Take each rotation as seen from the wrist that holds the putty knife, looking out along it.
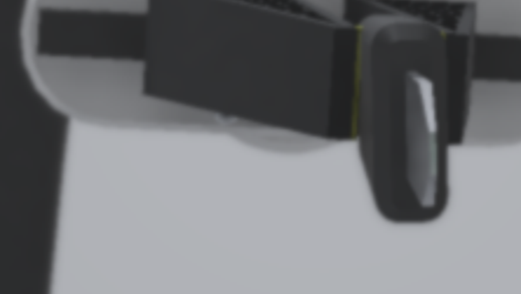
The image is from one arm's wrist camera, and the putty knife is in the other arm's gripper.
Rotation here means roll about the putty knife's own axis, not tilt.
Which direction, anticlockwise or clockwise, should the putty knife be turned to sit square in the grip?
anticlockwise

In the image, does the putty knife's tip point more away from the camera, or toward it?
toward
